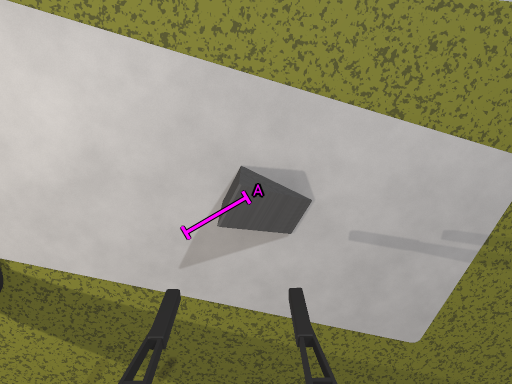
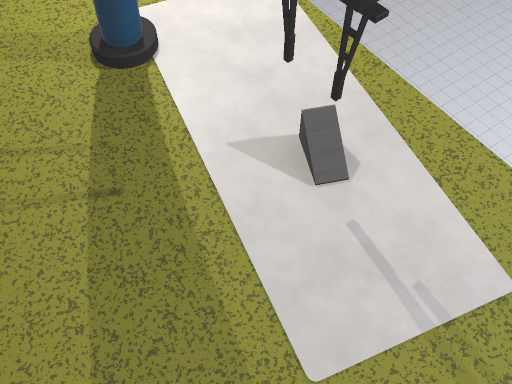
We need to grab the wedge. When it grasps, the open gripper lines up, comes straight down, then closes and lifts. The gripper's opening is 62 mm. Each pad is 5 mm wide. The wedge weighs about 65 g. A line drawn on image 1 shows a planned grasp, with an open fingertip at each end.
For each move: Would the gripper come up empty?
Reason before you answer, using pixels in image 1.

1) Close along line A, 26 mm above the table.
Open fingertips: (185, 232) and (246, 197)
Way in: a finger hits the wedge at (244, 201).
Answer: Yes
